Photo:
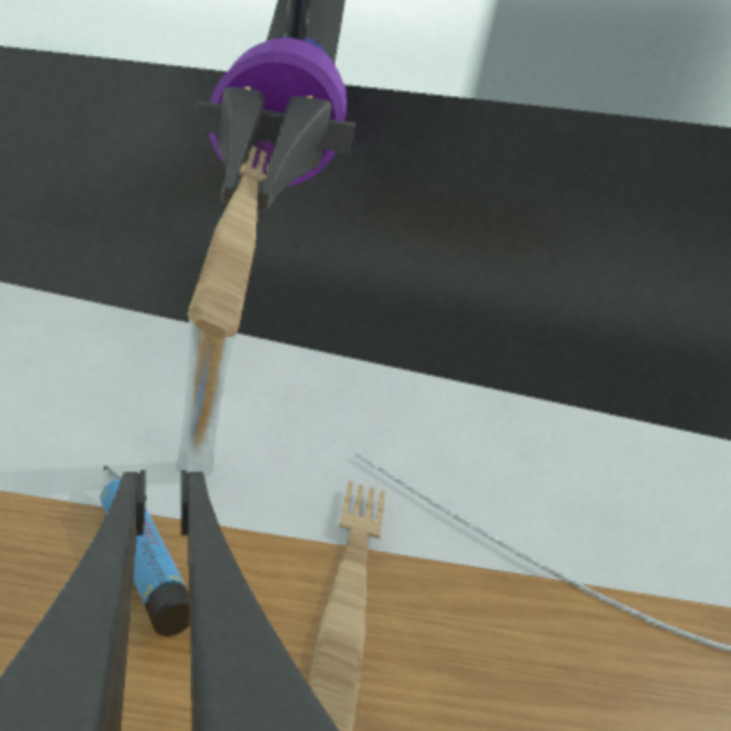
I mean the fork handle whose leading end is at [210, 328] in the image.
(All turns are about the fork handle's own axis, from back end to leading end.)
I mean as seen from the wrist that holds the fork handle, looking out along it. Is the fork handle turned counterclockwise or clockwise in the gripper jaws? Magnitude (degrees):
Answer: 19.9 deg counterclockwise
